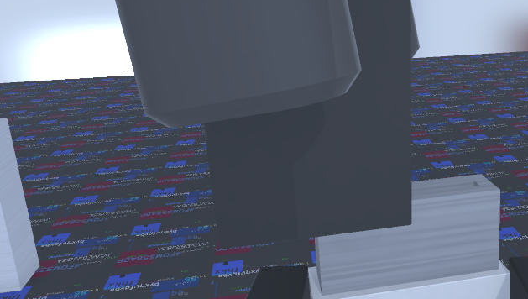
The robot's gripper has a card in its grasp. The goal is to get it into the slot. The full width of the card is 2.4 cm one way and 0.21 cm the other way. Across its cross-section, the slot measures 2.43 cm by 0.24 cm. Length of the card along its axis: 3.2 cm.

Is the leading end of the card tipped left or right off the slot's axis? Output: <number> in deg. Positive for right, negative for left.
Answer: -1

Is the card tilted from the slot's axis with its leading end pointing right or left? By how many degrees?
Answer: left, 1 deg

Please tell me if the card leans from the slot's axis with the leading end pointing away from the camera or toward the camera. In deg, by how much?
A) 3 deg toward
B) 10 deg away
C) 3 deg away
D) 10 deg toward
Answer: C

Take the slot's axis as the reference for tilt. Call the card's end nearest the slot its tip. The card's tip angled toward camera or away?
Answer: away

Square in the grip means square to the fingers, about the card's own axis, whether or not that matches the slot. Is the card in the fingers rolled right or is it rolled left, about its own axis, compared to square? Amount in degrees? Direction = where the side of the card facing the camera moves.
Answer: right, 30 deg

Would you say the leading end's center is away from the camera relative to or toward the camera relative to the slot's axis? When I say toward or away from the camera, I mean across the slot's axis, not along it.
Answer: toward
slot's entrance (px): (404, 191)
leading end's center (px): (317, 233)
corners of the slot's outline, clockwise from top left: (327, 197), (473, 180), (480, 185), (329, 203)
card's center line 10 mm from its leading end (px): (313, 159)
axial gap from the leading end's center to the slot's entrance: 0.0017 m
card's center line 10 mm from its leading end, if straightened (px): (312, 158)
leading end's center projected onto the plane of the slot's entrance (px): (318, 245)
